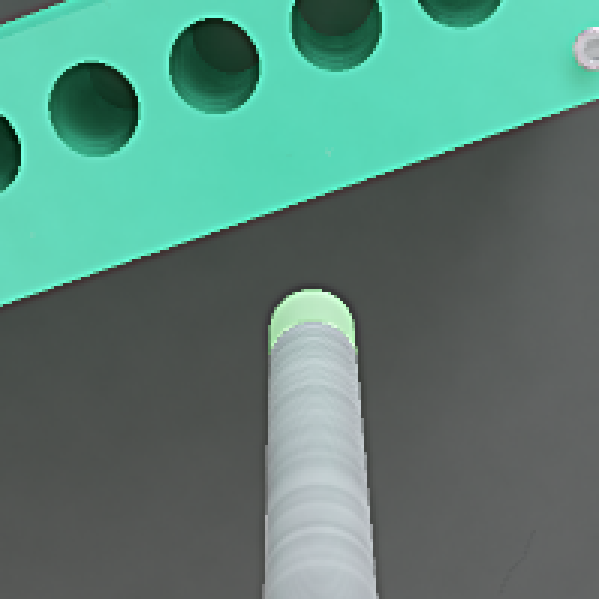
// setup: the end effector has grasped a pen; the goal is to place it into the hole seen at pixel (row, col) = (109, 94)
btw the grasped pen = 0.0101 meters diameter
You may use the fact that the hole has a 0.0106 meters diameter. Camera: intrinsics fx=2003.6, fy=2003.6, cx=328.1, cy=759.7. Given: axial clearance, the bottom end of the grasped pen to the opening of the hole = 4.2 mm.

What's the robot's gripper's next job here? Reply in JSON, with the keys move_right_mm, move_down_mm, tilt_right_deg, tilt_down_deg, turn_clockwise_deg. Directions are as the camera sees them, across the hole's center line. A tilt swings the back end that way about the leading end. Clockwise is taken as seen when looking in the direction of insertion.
{"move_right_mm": -25.2, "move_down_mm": -24.5, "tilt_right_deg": -1, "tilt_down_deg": -6, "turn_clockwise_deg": 0}
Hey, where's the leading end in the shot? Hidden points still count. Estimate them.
(311, 328)
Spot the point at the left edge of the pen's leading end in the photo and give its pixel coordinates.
(278, 328)
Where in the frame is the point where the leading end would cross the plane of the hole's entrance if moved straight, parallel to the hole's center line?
(312, 320)
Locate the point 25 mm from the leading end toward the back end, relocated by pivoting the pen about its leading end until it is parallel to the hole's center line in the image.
(310, 380)
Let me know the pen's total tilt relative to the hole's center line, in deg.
7
